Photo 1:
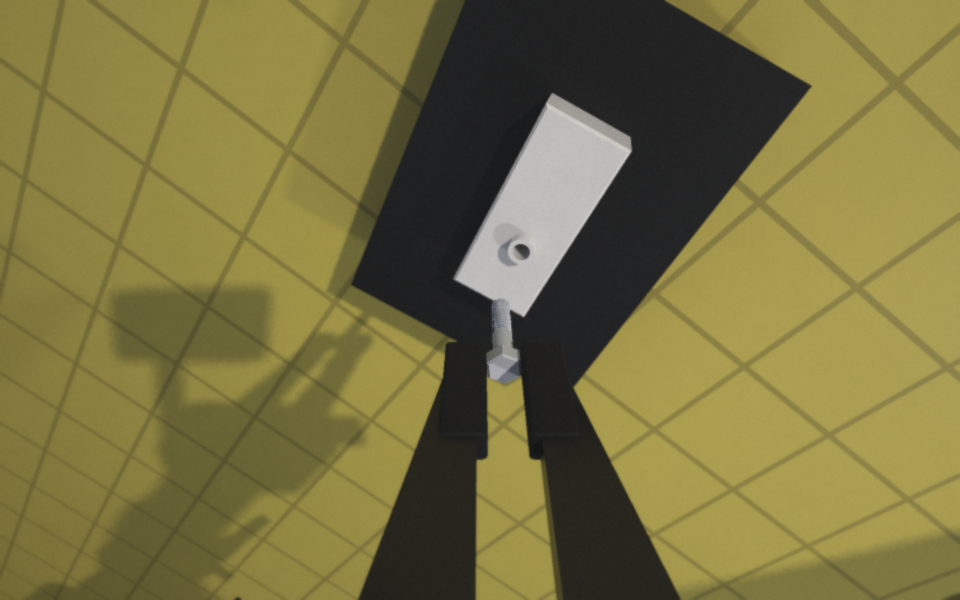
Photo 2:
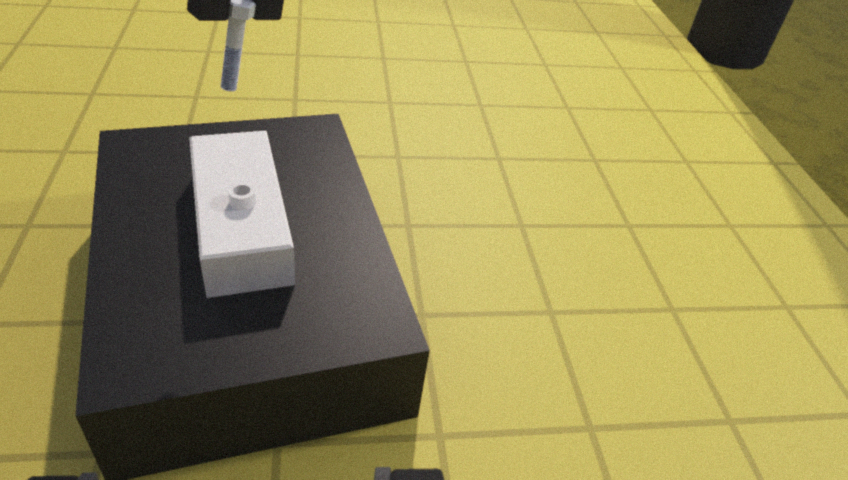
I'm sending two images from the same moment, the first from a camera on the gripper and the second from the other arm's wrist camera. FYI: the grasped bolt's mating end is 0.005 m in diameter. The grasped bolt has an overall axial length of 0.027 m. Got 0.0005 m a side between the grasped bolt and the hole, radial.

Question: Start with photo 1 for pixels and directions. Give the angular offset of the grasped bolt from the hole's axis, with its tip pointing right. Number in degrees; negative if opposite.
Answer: -12

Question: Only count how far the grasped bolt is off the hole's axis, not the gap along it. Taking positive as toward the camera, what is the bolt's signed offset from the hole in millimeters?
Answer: +1.4 mm

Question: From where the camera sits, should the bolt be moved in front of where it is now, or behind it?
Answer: behind
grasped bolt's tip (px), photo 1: (500, 305)
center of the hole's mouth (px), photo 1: (521, 252)
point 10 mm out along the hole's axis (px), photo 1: (516, 265)
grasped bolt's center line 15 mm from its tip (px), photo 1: (502, 338)
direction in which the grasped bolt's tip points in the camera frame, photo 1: [0.00, -0.53, 0.85]
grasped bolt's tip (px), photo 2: (228, 88)
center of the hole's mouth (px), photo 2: (241, 190)
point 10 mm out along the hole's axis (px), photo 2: (239, 166)
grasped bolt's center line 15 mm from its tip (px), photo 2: (234, 41)
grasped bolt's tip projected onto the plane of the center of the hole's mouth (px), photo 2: (239, 187)
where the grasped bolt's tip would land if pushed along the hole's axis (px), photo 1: (521, 248)
